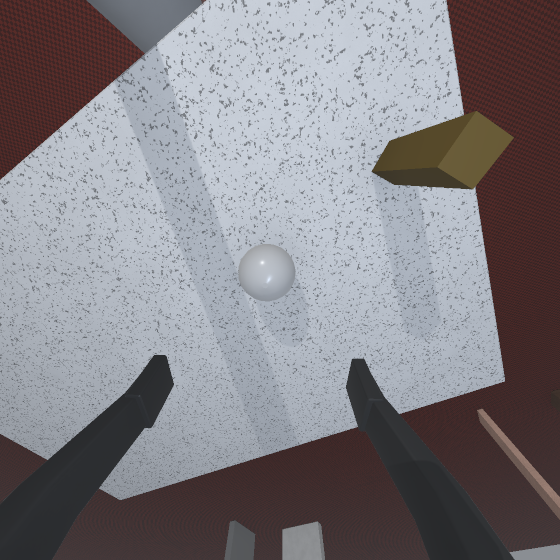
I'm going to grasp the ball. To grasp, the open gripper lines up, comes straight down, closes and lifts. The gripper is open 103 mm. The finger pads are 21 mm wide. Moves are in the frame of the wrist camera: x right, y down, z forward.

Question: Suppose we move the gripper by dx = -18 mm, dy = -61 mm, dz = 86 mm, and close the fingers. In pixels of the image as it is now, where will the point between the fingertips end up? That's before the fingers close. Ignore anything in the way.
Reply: (249, 272)

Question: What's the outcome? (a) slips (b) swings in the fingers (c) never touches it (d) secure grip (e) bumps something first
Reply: d
